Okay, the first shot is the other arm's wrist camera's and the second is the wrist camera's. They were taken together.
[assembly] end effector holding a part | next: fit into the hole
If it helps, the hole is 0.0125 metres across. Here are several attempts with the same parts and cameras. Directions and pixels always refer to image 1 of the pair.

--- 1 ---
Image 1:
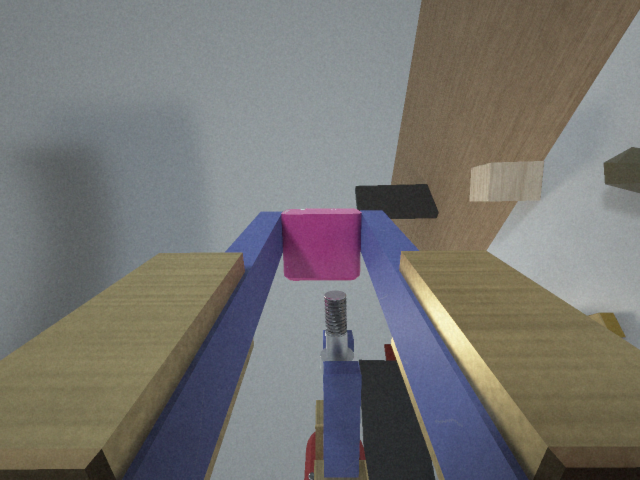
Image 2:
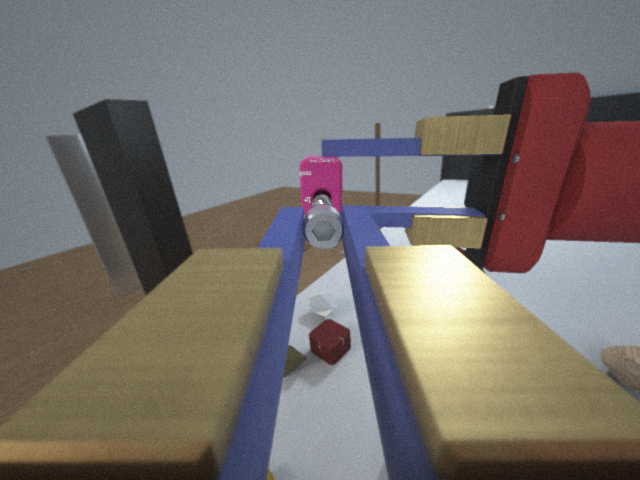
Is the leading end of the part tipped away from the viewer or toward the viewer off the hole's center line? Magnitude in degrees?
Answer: away, 1 degree
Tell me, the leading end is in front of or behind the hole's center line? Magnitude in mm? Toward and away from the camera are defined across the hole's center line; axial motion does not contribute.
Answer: behind, 0.1 mm
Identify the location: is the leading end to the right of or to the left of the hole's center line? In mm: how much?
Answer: 0.0 mm
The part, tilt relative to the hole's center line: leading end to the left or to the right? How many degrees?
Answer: left, 2 degrees

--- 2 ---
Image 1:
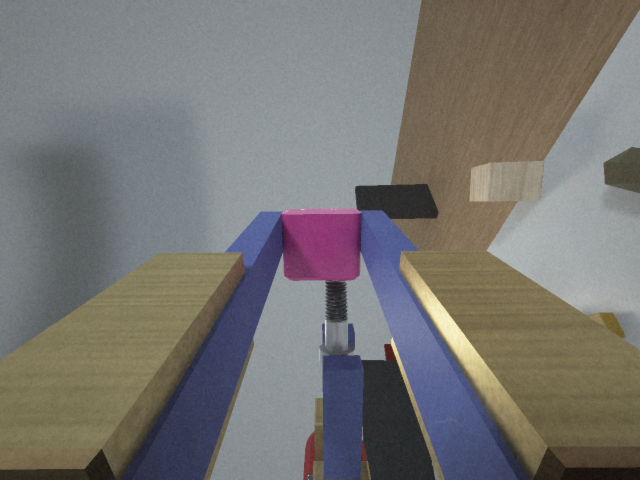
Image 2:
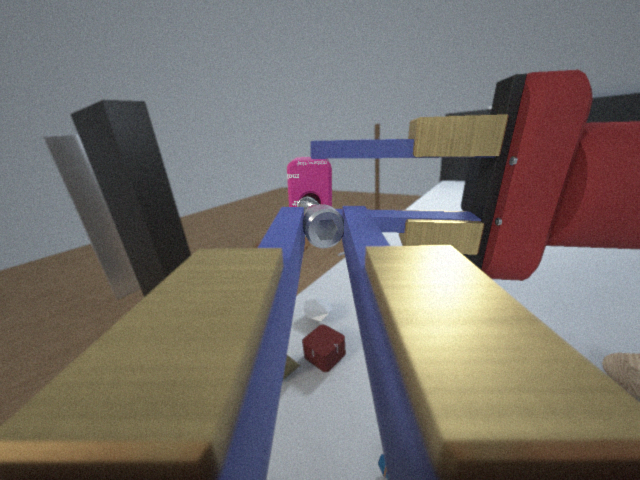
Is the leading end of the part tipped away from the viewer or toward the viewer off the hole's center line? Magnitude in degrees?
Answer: away, 14 degrees
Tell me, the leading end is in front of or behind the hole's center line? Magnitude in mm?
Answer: behind, 2.1 mm
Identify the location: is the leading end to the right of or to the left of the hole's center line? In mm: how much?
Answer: right, 0.3 mm
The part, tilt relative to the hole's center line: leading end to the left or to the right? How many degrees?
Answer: left, 1 degree

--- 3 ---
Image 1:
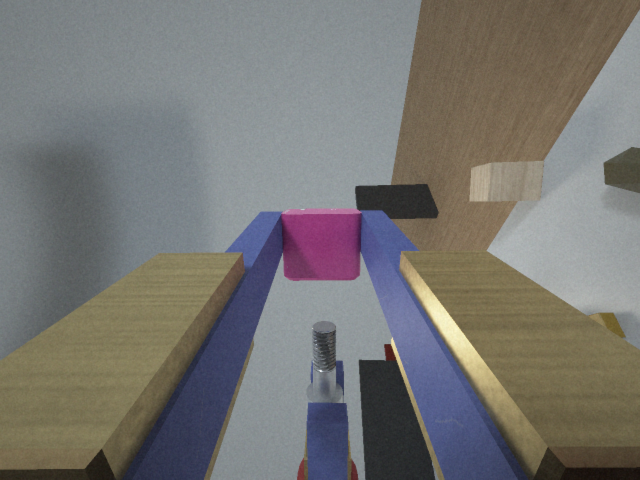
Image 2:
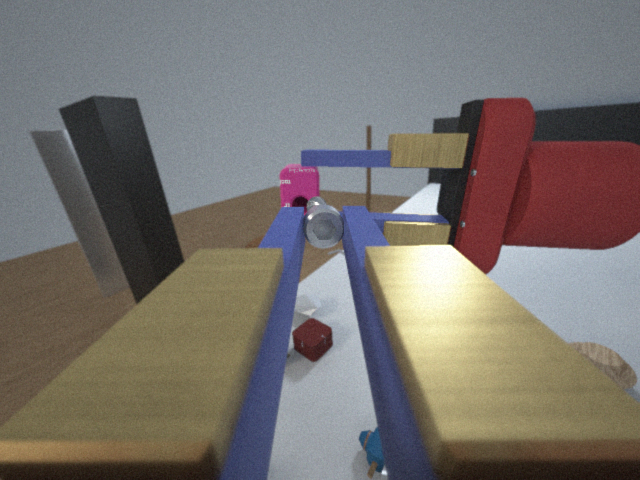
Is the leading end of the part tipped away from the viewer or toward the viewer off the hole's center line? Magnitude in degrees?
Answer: away, 4 degrees
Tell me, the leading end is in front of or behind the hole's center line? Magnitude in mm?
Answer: in front, 11.0 mm
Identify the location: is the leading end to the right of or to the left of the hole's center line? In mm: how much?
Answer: left, 5.6 mm
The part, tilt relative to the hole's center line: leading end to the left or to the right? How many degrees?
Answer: 0 degrees

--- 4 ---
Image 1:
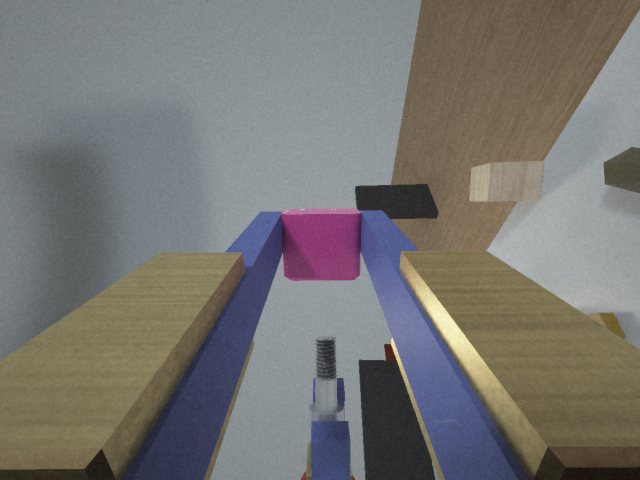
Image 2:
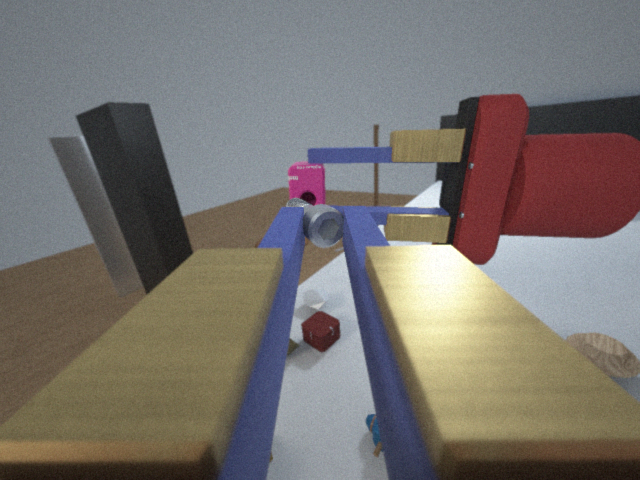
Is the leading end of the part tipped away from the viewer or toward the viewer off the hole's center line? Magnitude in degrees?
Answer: away, 25 degrees
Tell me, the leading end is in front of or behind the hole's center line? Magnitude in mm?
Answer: behind, 5.1 mm
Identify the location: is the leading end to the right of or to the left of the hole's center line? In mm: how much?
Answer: left, 5.3 mm
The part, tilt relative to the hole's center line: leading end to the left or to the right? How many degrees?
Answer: left, 1 degree

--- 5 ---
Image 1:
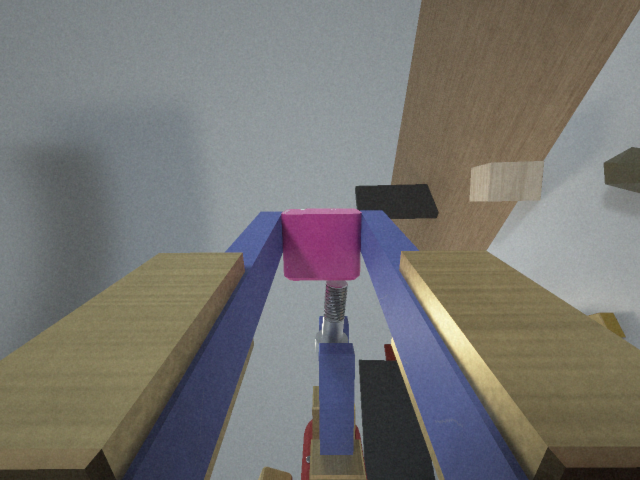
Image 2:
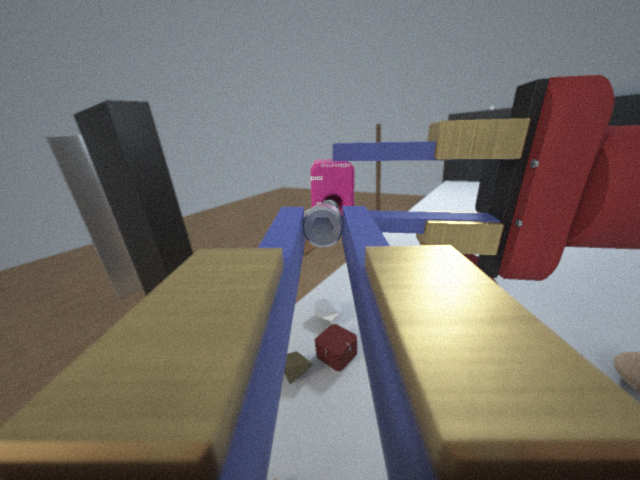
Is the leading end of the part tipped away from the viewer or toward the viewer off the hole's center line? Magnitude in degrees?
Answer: toward, 5 degrees
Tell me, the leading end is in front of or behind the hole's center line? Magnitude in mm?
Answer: behind, 2.8 mm
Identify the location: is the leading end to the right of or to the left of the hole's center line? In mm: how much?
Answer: right, 0.9 mm
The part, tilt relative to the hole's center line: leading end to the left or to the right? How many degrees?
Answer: right, 4 degrees

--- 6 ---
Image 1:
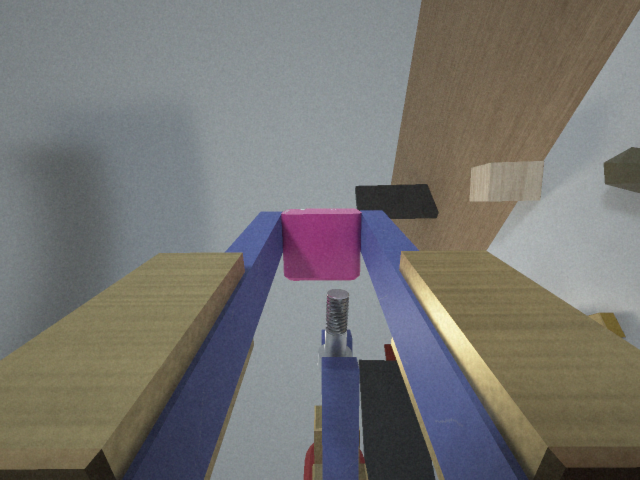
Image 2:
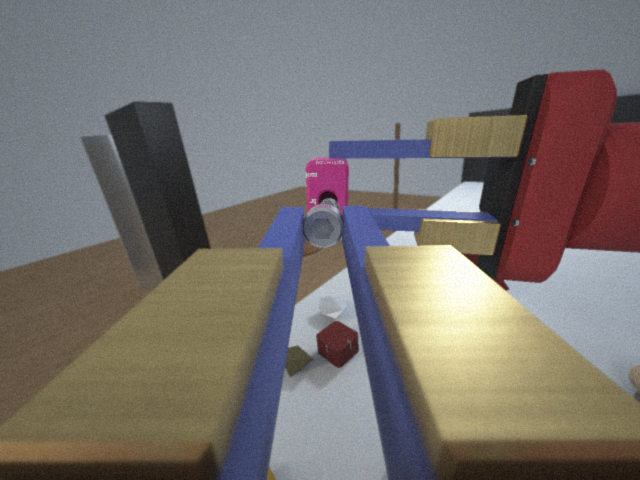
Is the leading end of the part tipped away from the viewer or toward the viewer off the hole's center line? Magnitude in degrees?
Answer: toward, 1 degree
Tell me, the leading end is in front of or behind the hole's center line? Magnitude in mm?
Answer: in front, 1.3 mm
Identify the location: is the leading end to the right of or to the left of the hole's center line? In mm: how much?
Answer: right, 1.5 mm
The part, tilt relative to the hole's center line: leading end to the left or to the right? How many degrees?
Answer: right, 2 degrees
